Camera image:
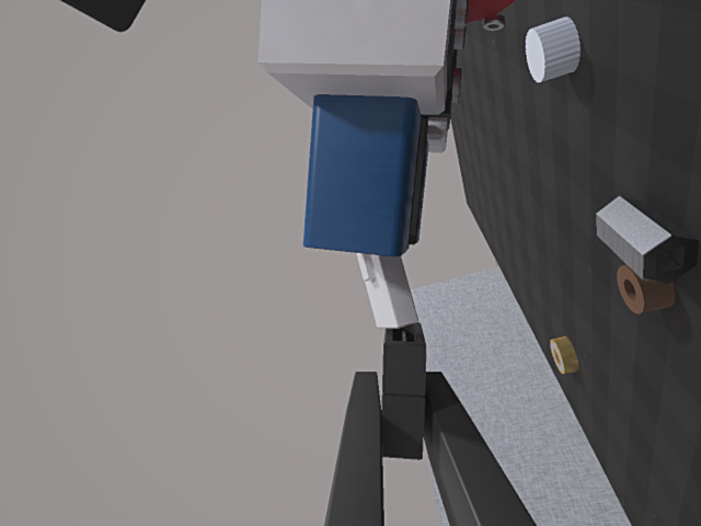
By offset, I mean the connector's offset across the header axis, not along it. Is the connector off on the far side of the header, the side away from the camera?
No
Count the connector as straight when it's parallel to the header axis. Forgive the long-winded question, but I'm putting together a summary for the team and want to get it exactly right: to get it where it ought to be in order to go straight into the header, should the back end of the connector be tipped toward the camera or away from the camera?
Toward
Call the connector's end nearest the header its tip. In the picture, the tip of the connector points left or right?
right
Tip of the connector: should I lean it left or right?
Left.
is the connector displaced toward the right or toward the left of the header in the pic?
toward the left
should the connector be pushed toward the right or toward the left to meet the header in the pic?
toward the right
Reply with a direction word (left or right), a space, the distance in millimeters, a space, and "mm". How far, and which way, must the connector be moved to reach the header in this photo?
right 2 mm
